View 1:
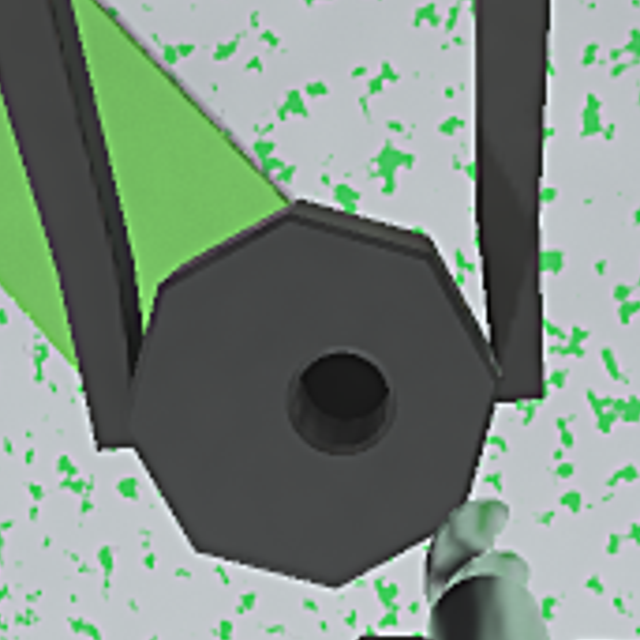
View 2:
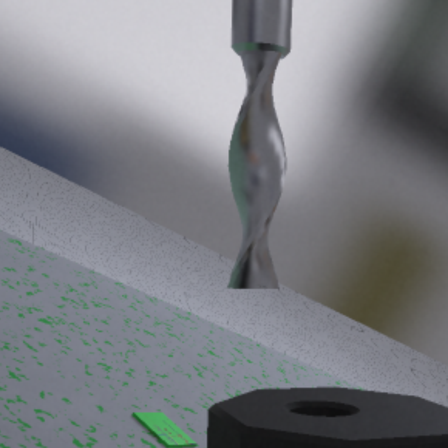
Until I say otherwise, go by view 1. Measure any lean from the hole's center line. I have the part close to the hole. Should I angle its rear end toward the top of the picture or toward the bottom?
Bottom
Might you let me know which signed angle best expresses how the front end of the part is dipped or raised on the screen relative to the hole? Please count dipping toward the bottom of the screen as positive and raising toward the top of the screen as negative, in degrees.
+2.4°
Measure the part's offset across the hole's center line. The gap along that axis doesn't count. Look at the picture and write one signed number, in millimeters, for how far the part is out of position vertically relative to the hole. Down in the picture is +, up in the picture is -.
+12 mm
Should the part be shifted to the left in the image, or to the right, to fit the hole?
It should be shifted to the left.
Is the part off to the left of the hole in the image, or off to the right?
It's off to the right.
